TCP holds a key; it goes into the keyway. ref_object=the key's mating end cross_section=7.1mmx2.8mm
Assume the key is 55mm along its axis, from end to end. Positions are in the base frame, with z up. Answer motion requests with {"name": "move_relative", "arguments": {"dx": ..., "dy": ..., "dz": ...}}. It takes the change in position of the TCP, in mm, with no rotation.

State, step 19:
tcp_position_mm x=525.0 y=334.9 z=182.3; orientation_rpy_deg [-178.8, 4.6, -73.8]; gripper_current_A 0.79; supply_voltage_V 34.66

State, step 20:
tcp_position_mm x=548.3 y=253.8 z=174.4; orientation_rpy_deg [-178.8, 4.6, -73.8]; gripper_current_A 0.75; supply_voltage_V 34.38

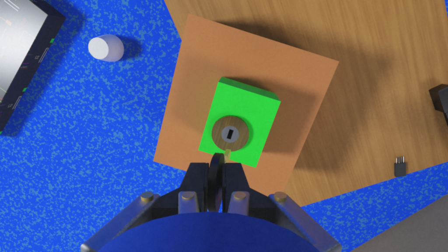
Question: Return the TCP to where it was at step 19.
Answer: {"name": "move_relative", "arguments": {"dx": -23.3, "dy": 81.1, "dz": 7.9}}

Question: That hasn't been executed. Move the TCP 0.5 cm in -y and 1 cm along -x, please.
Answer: {"name": "move_relative", "arguments": {"dx": -10.0, "dy": -5.0, "dz": 0.0}}
